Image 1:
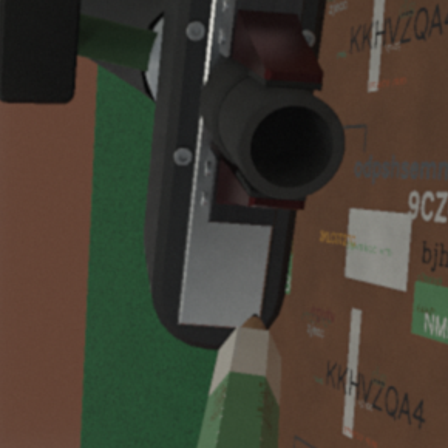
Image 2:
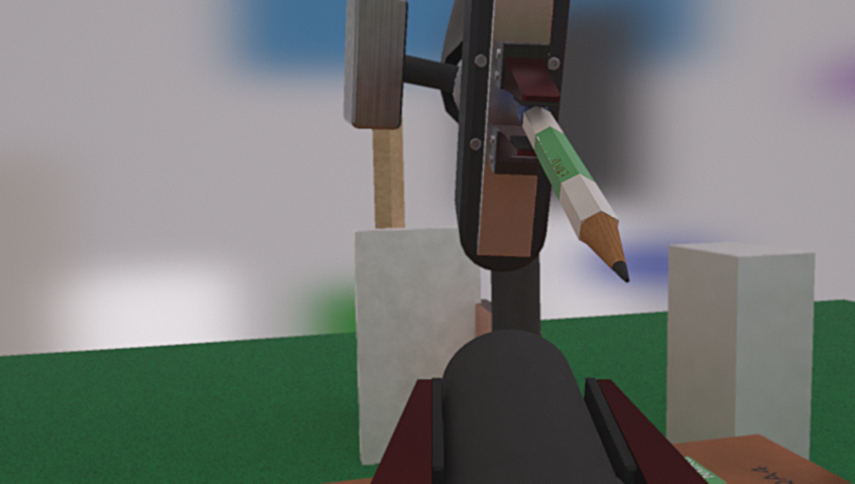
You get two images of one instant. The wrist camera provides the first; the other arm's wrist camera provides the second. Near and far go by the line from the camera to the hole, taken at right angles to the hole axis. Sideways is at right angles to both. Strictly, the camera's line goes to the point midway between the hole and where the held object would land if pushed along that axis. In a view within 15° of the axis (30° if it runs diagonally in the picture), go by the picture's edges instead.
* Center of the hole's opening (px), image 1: x=291, y=147
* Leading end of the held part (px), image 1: x=255, y=316
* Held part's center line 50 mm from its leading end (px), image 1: x=241, y=420
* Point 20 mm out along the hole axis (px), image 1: x=311, y=166
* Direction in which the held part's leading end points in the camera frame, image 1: [0.20, -0.25, 0.95]
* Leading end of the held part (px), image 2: x=627, y=280
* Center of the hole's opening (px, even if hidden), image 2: x=506, y=388
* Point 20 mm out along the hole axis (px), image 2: x=495, y=335
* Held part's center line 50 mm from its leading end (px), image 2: x=571, y=181
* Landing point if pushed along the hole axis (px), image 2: x=676, y=343
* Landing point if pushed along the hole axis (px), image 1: x=235, y=271
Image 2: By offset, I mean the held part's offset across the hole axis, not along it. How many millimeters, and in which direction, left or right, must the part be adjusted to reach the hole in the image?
28.1 mm, left
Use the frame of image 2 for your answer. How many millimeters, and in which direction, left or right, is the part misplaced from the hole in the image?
28.1 mm, right
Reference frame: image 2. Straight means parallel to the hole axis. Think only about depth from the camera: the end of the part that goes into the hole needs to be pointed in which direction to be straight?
Toward the camera
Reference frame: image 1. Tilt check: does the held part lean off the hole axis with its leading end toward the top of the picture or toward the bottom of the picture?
Down
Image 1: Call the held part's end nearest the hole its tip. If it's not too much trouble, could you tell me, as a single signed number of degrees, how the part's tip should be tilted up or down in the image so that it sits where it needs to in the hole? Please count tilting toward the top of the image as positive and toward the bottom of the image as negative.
+3°
